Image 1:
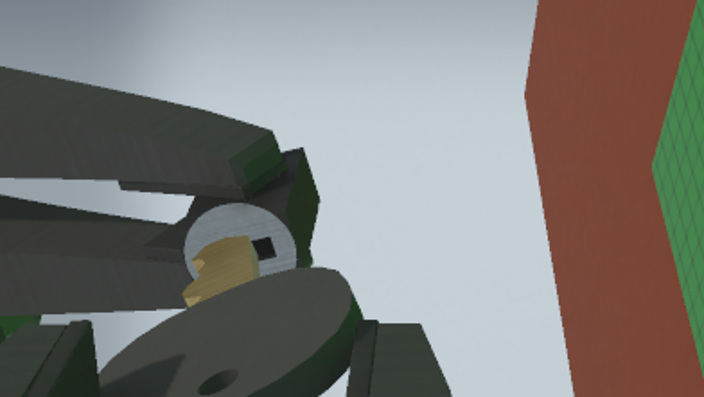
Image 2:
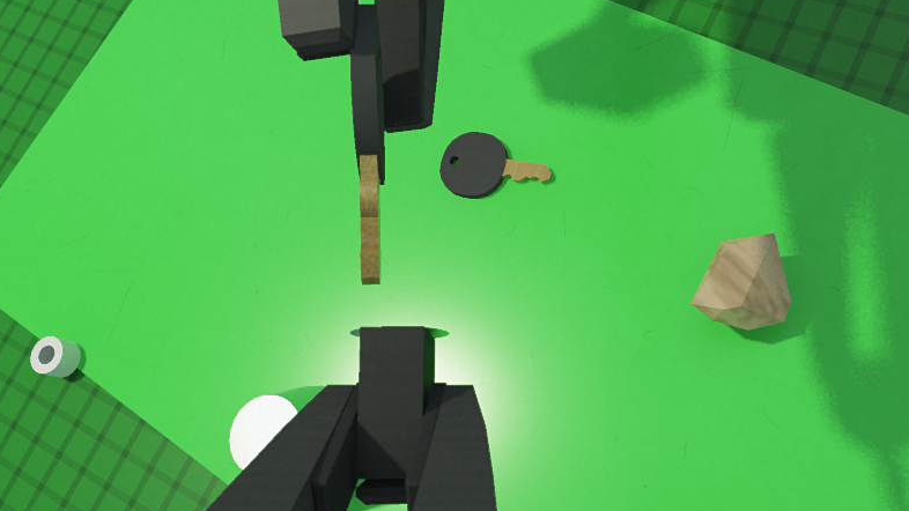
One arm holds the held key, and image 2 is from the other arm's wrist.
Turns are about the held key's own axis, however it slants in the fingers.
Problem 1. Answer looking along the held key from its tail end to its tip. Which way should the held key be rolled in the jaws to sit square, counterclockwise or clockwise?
clockwise

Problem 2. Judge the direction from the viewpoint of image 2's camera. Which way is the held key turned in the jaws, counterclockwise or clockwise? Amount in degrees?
22 degrees clockwise
